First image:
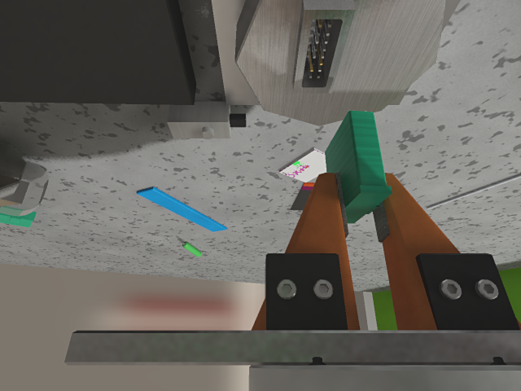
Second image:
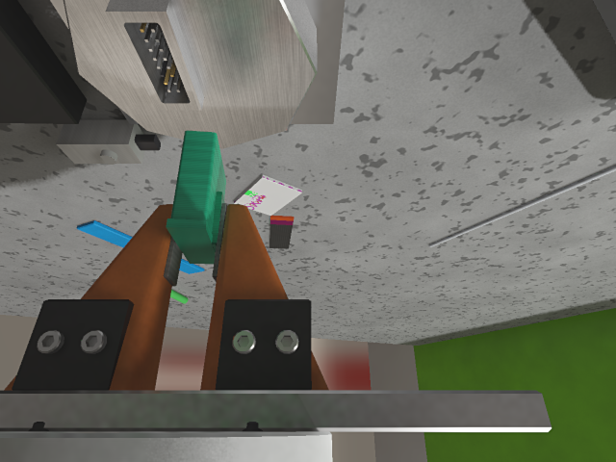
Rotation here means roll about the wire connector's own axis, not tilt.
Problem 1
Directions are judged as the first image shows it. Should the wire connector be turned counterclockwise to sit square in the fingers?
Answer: Yes

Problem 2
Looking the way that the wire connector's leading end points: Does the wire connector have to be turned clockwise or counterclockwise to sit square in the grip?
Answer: Counterclockwise

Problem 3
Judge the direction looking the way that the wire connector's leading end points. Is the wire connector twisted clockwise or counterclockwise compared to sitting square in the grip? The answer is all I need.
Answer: Clockwise

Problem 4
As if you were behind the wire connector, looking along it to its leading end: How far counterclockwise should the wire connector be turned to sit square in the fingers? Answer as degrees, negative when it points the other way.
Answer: 6
